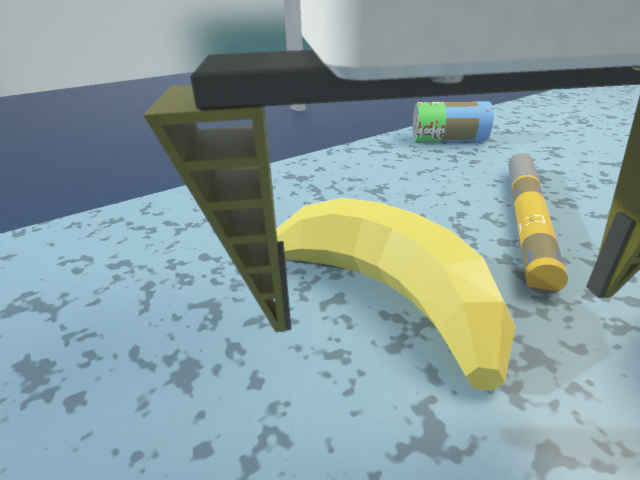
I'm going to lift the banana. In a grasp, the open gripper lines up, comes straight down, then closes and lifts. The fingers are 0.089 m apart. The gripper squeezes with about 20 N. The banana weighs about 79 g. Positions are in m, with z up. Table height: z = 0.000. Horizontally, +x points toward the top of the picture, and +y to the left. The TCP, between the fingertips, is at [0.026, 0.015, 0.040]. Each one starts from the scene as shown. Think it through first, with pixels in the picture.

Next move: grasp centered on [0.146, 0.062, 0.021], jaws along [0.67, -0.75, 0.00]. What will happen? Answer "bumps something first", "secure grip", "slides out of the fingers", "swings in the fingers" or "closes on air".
Open fingertips: [234, 219] and [357, 170]
Their height above the table: 0.021 m
Way in: clear.
Between the pads: nothing. They close 0.014 m to the side of it.
Answer: closes on air

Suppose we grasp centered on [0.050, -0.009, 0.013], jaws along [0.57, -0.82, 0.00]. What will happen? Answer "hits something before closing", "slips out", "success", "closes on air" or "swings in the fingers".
Open fingertips: [396, 376] and [551, 275]
Their height above the table: 0.013 m
Way in: a finger hits the marker at [551, 264].
Answer: hits something before closing

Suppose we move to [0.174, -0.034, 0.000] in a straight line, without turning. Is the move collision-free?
Path of the gripper's tip: [446, 308] to [453, 199]
Height above the table: 0.040 m to 0.000 m
After 0.078 m, a finger hits the banana at [353, 239].
Answer: No
